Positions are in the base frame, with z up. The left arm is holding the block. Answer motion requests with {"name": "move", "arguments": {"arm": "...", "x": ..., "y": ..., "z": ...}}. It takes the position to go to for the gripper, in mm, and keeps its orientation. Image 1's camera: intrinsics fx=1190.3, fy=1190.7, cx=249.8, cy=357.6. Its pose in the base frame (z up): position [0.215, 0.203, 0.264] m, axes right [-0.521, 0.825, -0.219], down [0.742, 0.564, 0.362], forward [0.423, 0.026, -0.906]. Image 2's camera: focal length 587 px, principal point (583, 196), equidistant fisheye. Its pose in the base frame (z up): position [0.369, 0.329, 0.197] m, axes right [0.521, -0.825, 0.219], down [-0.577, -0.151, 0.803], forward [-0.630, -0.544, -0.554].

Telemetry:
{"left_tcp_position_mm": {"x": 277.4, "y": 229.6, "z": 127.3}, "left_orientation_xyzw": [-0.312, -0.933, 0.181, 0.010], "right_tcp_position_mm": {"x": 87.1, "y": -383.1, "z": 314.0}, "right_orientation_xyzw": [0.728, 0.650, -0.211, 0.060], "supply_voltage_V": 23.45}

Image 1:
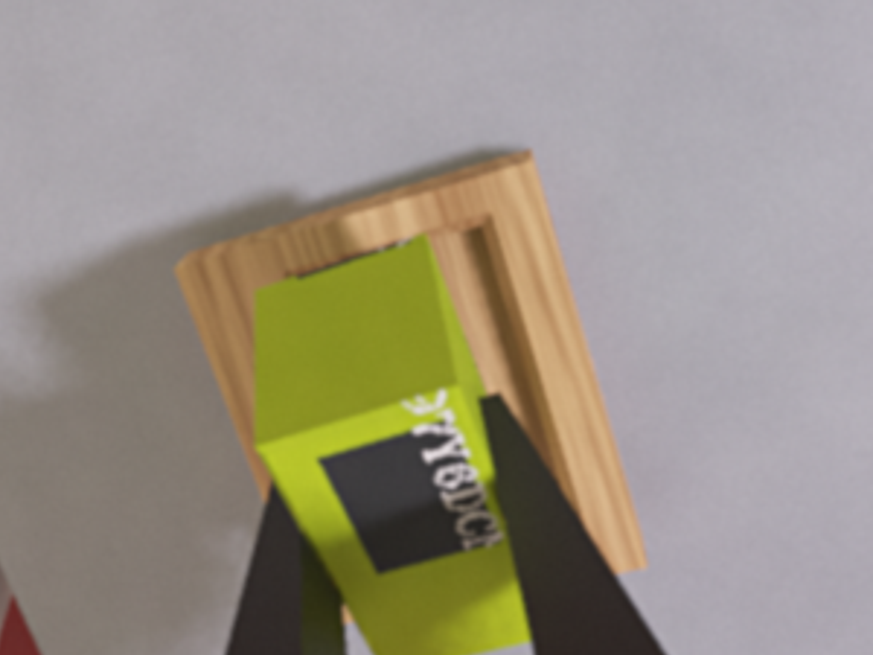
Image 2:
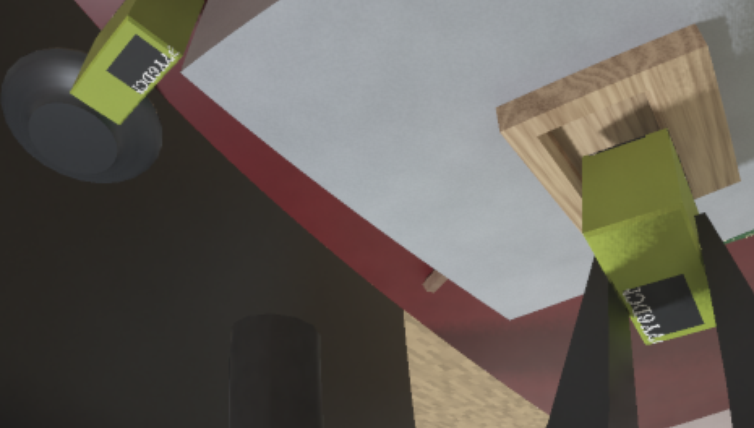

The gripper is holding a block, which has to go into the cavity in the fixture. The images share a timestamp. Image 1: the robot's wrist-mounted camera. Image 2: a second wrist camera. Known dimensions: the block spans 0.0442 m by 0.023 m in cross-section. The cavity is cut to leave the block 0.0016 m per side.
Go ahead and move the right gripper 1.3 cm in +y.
{"name": "move", "arguments": {"arm": "right", "x": 87.1, "y": -370.1, "z": 314.0}}

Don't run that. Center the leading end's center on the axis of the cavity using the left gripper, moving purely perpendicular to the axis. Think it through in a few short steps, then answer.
Now at {"x": 277.4, "y": 229.6, "z": 127.3}
Move by {"x": 2.6, "y": 8.8, "z": 0.0}
x: 277.4 + 2.6 = 280.0
y: 229.6 + 8.8 = 238.4
z: 127.3 + 0.0 = 127.3
Answer: {"name": "move", "arguments": {"arm": "left", "x": 280.0, "y": 238.4, "z": 127.3}}
